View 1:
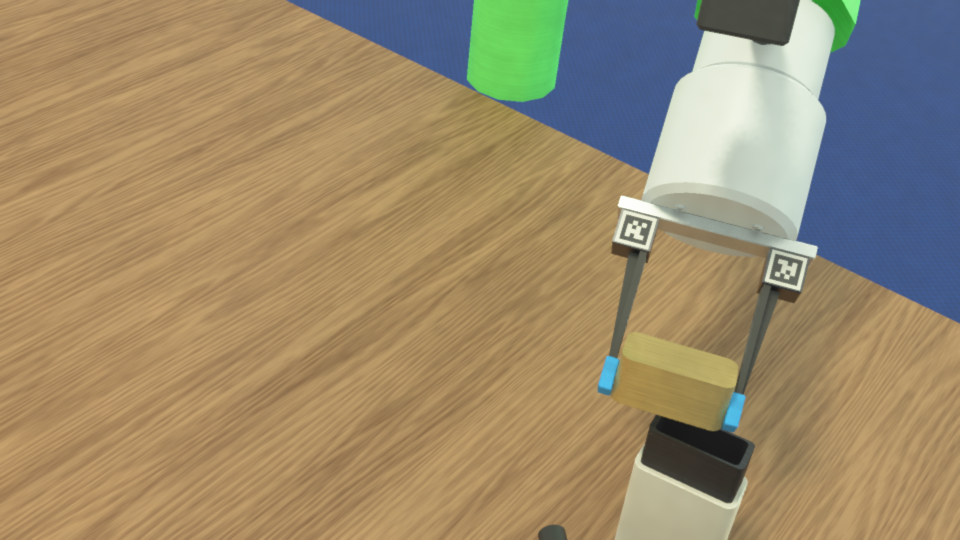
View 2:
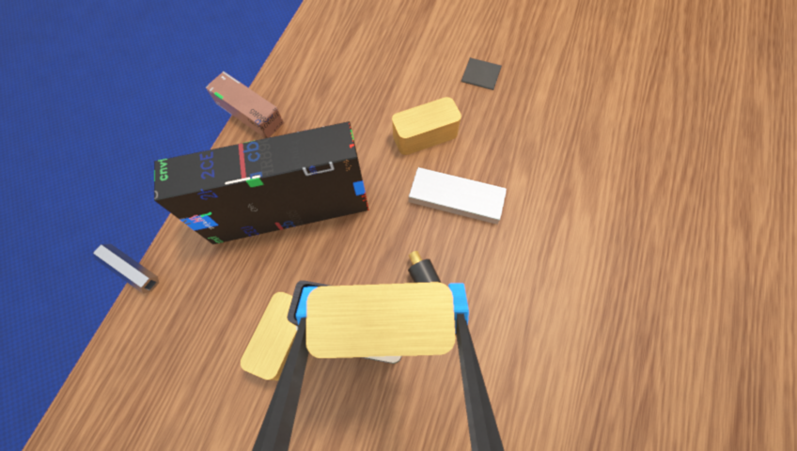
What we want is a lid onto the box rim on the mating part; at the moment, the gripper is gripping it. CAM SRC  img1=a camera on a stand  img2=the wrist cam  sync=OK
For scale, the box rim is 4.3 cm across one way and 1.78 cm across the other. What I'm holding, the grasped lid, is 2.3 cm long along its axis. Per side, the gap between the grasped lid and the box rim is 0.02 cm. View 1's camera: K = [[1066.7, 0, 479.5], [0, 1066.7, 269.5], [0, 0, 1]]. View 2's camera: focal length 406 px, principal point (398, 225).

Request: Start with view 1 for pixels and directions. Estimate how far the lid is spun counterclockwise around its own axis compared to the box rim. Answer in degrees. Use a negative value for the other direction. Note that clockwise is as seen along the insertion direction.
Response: +12
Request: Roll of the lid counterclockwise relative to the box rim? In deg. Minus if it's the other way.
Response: +12
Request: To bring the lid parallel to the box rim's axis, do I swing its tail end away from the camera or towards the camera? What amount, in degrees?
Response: Towards, 10°
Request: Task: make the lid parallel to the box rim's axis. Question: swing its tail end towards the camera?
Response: Yes
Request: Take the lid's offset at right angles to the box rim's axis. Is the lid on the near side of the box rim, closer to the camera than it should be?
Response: No
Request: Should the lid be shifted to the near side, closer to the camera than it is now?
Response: Yes
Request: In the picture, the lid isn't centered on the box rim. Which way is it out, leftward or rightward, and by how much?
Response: Leftward, 17.9 mm
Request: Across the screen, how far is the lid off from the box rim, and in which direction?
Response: 17.9 mm to the left
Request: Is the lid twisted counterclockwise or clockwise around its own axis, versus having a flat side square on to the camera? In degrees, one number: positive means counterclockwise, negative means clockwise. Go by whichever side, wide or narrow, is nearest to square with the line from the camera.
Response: +2
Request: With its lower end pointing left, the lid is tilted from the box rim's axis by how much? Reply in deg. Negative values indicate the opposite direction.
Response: +1
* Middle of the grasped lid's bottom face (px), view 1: (667, 402)
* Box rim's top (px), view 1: (702, 436)
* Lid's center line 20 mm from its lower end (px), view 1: (678, 364)
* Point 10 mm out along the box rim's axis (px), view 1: (707, 420)
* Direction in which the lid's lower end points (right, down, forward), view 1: [-0.16, 0.85, 0.50]
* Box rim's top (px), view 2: (342, 309)
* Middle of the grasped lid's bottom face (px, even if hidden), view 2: (385, 318)
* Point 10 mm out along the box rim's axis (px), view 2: (338, 304)
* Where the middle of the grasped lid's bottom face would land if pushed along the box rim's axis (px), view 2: (386, 322)
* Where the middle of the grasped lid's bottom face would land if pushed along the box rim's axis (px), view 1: (663, 415)
